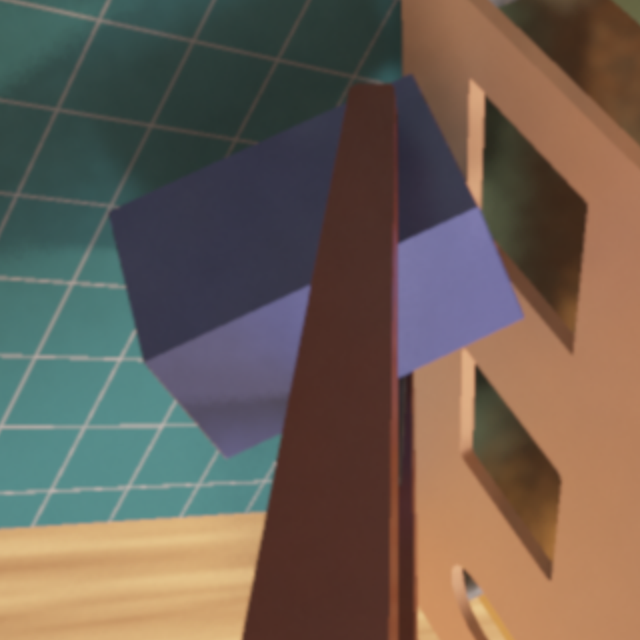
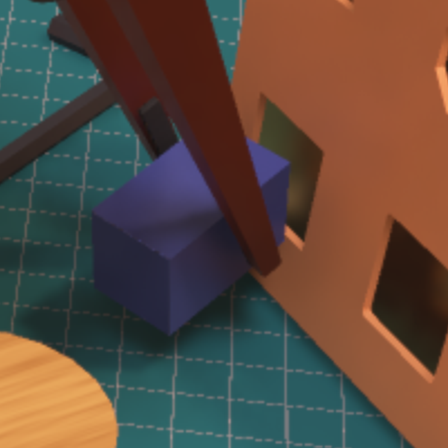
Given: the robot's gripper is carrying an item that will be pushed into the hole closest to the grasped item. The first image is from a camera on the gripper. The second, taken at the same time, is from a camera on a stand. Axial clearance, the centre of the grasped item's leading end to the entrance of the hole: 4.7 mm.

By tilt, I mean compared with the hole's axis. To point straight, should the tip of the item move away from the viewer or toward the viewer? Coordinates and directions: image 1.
away
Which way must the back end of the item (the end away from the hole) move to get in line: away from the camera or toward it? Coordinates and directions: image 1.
Toward it
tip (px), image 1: (469, 195)
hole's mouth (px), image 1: (521, 217)
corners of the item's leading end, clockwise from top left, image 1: (412, 72), (478, 206), (525, 317), (461, 187)
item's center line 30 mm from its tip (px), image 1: (189, 326)
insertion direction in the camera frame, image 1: [0.85, -0.32, 0.43]
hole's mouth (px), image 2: (281, 171)
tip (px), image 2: (248, 179)
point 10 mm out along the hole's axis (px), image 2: (235, 183)
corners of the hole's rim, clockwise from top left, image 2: (260, 90), (324, 151), (301, 251), (241, 189)
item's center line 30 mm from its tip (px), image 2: (139, 266)
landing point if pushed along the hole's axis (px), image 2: (269, 173)
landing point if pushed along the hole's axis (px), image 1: (509, 179)
